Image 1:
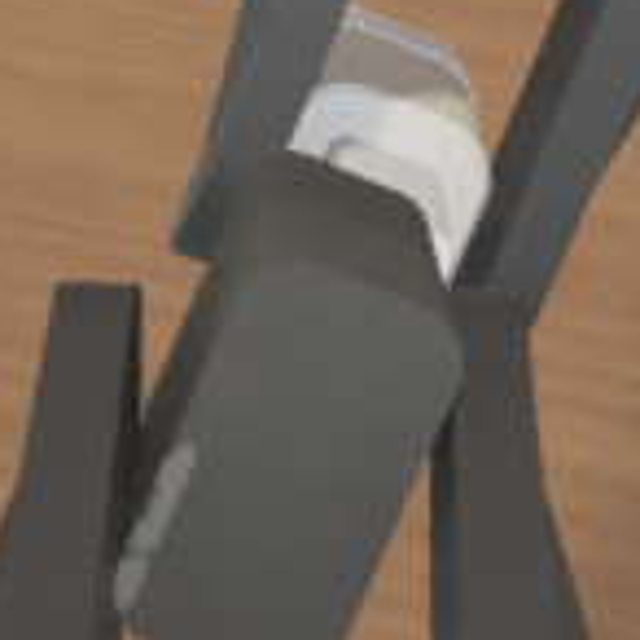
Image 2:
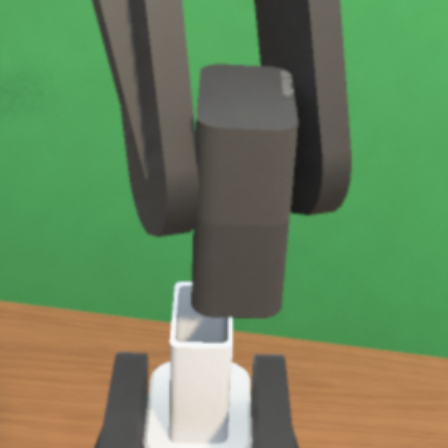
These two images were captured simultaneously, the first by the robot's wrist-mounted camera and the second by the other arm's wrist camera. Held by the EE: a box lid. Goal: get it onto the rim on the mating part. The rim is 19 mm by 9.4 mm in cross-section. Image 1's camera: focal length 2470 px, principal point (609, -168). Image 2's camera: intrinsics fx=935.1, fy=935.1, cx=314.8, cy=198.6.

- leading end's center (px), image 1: (286, 328)
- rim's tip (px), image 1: (344, 338)
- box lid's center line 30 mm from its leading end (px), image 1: (289, 476)
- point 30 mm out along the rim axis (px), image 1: (348, 504)
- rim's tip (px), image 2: (202, 312)
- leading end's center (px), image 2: (236, 275)
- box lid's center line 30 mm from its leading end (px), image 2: (246, 94)
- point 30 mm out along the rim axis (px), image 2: (208, 137)
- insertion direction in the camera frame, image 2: [-0.08, 0.90, 0.43]
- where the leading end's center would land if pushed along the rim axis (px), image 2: (234, 319)
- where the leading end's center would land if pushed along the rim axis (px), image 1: (288, 292)
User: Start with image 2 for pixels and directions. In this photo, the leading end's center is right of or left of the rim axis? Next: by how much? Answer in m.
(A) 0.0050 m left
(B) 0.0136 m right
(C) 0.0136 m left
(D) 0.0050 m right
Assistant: D
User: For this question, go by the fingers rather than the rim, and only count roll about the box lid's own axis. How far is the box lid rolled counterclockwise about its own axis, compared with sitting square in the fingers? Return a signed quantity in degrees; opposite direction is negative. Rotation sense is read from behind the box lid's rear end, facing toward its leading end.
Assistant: -21
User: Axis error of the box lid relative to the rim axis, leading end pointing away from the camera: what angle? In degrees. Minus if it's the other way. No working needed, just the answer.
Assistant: 3
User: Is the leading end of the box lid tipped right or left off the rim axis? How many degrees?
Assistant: 0°
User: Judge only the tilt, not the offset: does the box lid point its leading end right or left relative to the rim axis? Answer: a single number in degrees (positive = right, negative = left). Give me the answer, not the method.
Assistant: 0
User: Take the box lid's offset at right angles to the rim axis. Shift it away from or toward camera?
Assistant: Away
